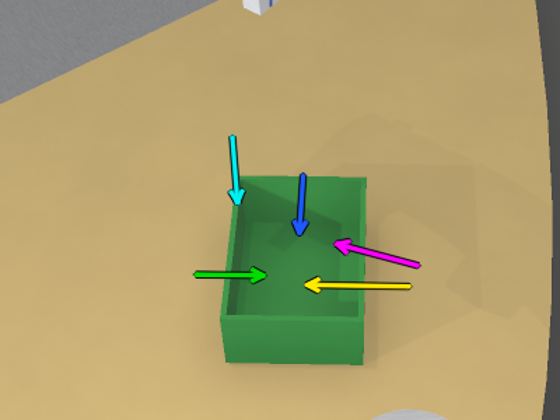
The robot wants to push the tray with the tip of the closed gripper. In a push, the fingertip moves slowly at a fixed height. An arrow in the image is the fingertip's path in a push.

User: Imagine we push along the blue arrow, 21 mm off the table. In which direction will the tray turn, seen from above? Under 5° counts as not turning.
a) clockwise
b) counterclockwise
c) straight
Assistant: c
